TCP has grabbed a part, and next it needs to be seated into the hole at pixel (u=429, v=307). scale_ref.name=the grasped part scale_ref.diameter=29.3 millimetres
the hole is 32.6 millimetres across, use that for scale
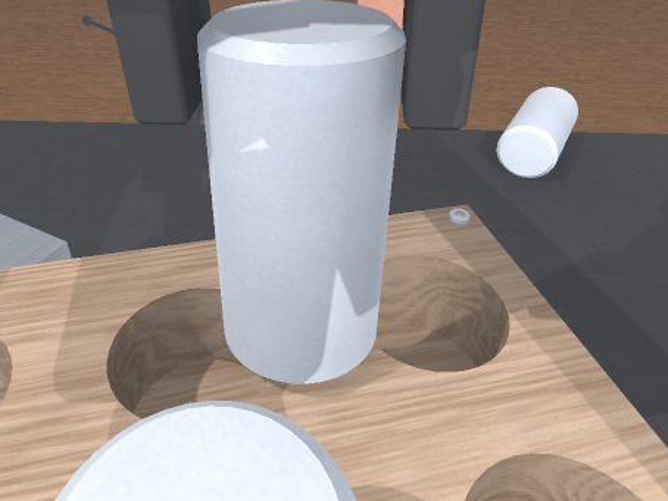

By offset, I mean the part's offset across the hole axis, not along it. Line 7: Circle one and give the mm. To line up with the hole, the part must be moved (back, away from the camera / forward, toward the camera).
Back, away from the camera, 13.9 mm

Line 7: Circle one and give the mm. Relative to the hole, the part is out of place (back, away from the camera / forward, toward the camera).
Forward, toward the camera, 13.9 mm

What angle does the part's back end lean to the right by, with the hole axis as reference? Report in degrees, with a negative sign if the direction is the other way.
-1.5

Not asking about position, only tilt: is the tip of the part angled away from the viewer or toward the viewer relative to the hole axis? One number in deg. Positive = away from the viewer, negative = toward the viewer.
-3.9

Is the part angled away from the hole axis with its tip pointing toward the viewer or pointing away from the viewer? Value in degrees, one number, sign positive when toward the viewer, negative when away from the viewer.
3.9
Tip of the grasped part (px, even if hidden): (300, 329)
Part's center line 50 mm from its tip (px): (301, 83)
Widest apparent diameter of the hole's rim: 160 px
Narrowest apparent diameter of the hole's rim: 111 px
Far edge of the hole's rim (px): (429, 256)
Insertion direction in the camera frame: [-0.01, 0.82, 0.57]
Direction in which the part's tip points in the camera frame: [0.00, 0.86, 0.51]
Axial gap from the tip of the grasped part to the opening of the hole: 2.9 mm
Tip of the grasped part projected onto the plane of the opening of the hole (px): (300, 338)
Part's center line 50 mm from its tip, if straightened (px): (305, 92)
